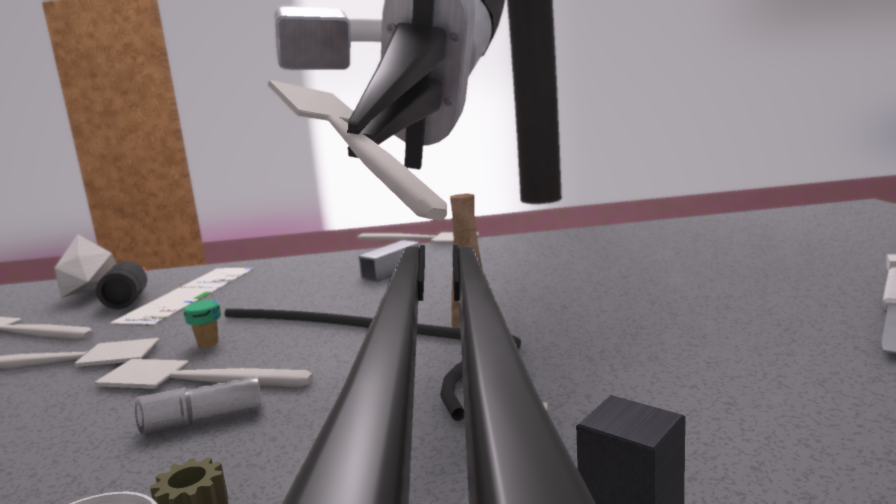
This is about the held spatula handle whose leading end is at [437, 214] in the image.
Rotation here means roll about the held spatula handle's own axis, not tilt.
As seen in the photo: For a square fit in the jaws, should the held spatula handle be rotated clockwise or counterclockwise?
Counterclockwise
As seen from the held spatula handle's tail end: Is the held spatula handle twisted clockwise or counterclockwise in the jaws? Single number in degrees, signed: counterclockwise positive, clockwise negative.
+16
